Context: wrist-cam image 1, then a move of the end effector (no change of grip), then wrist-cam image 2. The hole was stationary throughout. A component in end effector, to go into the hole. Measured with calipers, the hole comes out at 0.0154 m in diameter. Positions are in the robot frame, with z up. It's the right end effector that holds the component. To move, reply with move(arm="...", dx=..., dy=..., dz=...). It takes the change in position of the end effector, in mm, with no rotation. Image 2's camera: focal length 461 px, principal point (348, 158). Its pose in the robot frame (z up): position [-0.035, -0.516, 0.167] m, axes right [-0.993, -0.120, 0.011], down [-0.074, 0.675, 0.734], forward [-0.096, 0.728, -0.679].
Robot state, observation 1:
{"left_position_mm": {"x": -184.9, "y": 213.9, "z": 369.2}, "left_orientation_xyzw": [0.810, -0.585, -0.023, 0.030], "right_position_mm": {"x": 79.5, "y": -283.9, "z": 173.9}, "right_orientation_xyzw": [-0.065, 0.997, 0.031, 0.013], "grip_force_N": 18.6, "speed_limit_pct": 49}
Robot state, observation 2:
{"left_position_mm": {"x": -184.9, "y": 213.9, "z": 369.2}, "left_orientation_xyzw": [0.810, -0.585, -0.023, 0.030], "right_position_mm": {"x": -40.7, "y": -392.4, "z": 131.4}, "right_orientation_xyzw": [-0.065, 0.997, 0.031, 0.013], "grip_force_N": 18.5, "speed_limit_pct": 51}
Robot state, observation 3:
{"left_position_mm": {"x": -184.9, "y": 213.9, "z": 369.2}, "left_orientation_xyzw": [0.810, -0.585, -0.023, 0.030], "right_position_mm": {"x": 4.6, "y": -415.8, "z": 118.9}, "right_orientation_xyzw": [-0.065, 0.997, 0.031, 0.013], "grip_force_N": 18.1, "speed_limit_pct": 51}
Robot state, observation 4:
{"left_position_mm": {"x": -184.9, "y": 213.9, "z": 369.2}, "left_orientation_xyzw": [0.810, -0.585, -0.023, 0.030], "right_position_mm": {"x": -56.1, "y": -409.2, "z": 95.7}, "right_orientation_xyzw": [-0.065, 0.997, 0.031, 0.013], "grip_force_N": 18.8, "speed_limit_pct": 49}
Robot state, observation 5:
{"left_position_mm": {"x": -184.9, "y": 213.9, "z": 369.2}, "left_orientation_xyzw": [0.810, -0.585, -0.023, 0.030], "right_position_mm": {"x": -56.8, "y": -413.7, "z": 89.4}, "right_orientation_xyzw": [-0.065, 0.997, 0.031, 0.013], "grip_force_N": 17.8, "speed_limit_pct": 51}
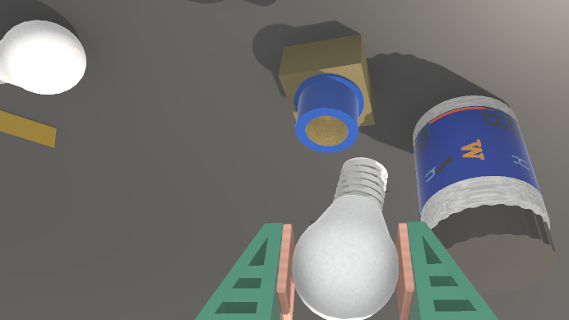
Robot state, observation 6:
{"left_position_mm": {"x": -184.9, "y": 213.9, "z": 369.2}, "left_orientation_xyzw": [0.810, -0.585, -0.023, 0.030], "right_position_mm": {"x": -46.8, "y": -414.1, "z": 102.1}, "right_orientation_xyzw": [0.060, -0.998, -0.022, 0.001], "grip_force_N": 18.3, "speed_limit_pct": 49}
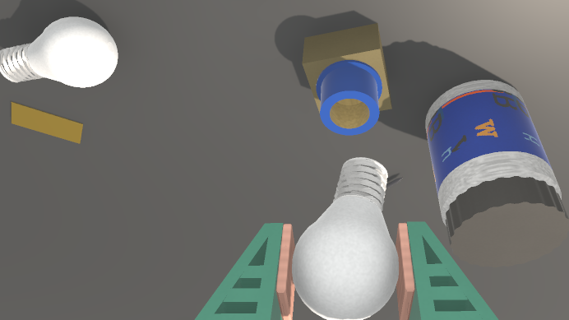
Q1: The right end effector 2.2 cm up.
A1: move(arm="right", dx=0.0, dy=0.0, dz=22.0)
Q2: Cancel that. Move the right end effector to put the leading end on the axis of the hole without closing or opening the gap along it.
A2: move(arm="right", dx=1.8, dy=17.4, dz=0.0)
